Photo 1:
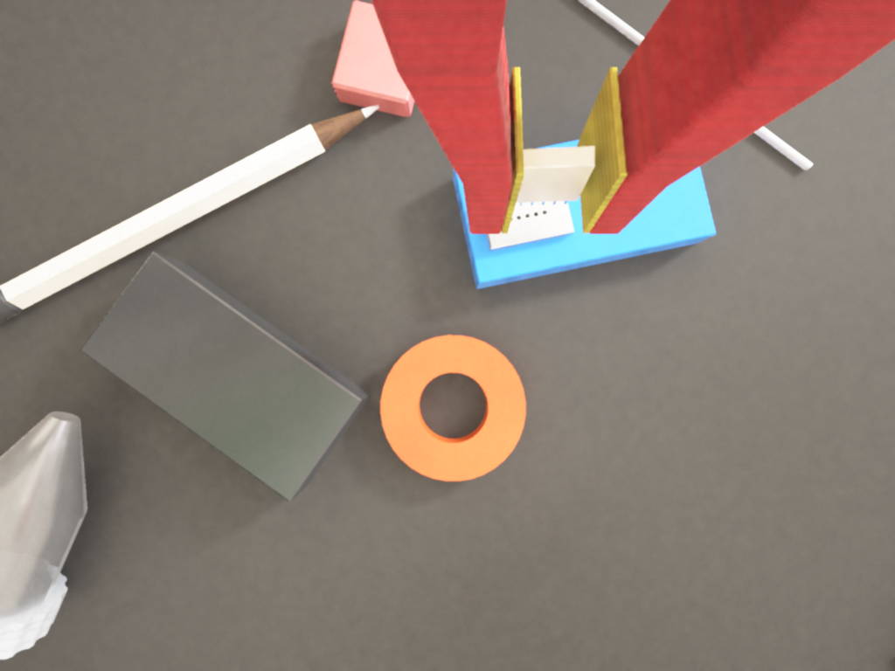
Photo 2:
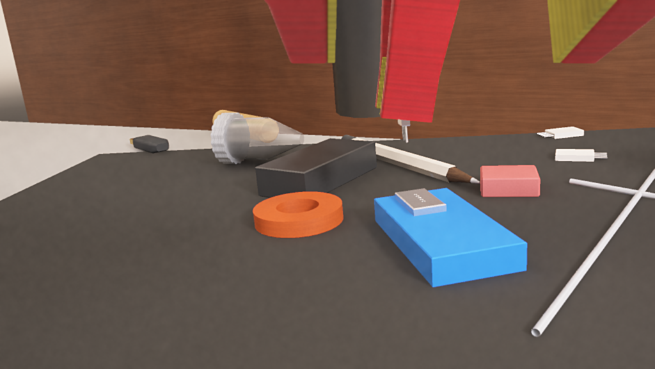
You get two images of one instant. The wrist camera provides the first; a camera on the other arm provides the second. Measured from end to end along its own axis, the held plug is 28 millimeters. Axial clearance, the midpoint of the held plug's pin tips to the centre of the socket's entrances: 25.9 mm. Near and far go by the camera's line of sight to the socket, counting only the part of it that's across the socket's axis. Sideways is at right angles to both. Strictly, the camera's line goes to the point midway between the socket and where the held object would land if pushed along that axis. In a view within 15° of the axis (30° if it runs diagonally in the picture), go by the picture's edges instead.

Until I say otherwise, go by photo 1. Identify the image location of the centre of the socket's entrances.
[527, 215]
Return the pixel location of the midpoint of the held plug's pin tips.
[542, 203]
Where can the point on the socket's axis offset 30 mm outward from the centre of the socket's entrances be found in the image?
[549, 175]
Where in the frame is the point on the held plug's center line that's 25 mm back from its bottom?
[553, 163]
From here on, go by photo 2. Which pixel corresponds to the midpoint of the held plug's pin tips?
[405, 141]
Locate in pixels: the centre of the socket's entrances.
[419, 197]
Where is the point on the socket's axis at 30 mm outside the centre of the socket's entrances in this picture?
[416, 130]
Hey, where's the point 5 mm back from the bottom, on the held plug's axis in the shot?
[404, 129]
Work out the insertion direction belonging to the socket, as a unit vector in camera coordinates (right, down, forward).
[0.08, 0.95, 0.29]
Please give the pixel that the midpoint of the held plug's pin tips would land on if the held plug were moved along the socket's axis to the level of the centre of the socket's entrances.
[408, 198]
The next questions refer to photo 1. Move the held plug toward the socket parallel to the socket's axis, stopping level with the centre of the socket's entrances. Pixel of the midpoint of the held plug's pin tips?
[524, 232]
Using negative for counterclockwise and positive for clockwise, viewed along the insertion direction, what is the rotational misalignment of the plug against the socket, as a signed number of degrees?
+11.8°
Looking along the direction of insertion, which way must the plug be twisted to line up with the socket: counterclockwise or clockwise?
counterclockwise
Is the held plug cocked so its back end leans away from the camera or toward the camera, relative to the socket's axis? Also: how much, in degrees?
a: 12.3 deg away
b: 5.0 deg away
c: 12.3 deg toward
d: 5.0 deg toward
d
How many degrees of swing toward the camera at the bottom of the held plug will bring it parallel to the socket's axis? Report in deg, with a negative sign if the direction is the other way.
5.0
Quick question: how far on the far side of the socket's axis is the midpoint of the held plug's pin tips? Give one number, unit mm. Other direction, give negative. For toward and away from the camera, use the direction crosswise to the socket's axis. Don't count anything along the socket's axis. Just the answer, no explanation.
-5
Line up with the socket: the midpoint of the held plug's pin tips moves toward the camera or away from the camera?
away
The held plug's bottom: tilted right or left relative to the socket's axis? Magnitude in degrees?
right, 5.0 deg
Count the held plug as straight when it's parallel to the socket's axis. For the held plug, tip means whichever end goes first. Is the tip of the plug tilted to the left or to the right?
The tip is tilted to the right.
